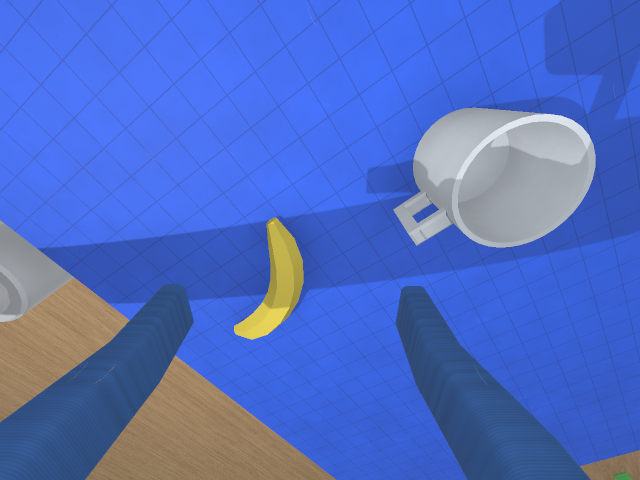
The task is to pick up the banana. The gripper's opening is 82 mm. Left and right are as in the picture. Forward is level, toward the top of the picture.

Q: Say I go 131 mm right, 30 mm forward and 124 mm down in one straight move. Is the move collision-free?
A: No.
